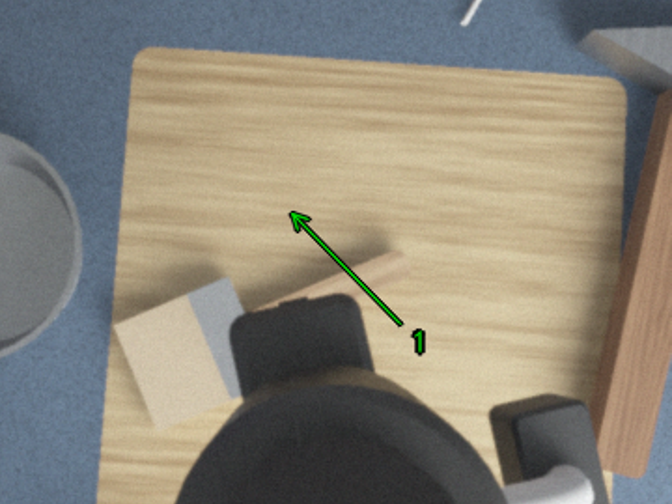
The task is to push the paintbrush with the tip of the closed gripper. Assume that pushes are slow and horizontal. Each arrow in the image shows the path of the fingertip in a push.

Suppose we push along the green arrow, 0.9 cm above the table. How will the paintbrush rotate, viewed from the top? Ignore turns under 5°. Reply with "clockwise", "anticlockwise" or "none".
anticlockwise
